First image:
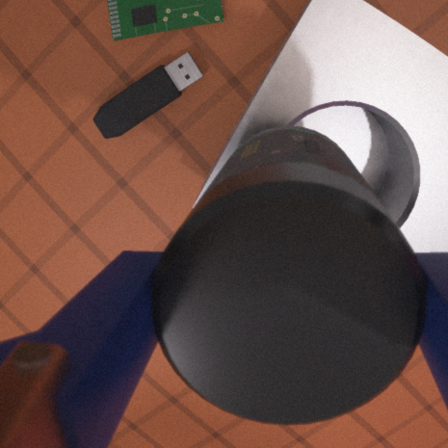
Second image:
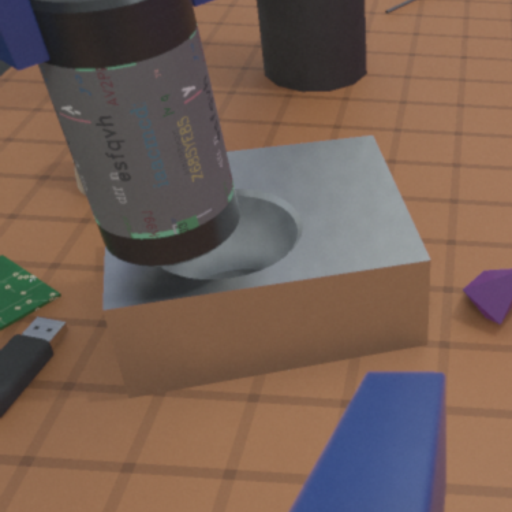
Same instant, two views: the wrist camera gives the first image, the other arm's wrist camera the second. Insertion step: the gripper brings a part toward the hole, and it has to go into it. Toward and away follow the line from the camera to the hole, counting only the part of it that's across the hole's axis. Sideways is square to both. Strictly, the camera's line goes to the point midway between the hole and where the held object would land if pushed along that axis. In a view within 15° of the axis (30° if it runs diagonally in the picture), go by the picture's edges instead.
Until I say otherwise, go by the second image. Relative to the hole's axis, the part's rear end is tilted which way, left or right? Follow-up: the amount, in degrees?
left, 4.0 deg

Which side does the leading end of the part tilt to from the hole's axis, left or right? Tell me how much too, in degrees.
right, 4.0 deg

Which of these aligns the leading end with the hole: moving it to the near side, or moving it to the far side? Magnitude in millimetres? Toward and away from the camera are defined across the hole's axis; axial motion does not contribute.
far side, 11 mm

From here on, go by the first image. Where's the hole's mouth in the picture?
[344, 181]

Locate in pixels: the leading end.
[289, 194]

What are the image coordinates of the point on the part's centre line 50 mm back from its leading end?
[289, 246]

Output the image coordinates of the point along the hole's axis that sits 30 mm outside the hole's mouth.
[361, 206]

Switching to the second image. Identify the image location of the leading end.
[174, 228]

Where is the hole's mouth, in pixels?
[224, 230]

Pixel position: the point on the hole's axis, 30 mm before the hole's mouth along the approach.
[213, 159]

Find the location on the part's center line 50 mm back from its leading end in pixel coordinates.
[134, 95]

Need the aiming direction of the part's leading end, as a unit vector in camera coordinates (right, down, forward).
[0.03, 0.77, 0.64]

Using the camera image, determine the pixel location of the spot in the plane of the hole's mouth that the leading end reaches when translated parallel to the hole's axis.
[179, 255]

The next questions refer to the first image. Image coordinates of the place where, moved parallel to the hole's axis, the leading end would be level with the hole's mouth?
[287, 185]

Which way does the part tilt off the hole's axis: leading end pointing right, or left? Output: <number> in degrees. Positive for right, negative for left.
2.2

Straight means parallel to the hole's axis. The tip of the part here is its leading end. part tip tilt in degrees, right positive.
2.2
